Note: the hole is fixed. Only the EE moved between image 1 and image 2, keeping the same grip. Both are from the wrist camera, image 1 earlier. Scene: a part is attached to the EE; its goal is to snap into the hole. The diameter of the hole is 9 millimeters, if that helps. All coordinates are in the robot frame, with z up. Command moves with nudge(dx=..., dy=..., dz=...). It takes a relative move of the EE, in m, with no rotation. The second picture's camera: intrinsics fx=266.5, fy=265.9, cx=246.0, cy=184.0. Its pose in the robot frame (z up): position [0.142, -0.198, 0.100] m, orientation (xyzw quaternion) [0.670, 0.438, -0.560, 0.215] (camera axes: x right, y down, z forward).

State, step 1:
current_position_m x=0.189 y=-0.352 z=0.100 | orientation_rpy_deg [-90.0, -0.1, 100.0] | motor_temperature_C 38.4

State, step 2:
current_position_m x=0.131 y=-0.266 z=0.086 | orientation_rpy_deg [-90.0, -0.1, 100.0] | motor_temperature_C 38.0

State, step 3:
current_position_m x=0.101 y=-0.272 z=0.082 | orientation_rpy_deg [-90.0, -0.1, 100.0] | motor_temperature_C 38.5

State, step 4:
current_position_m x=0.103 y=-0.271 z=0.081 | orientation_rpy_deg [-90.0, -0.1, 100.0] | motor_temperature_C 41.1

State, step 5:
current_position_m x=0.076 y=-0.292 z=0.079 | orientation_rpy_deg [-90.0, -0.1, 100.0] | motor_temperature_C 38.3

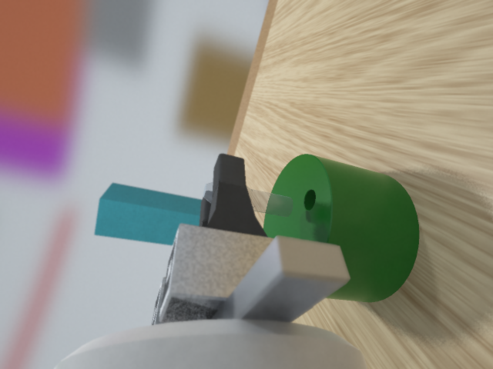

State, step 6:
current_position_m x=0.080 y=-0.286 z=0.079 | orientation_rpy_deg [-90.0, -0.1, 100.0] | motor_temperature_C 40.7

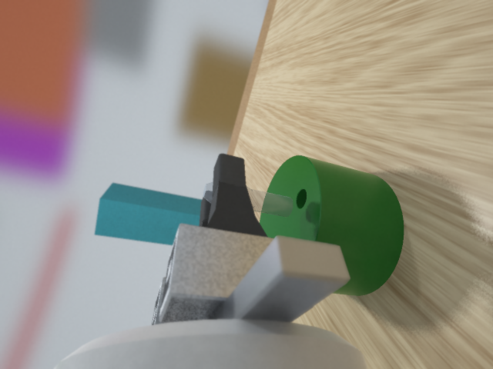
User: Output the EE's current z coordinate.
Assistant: 0.079 m
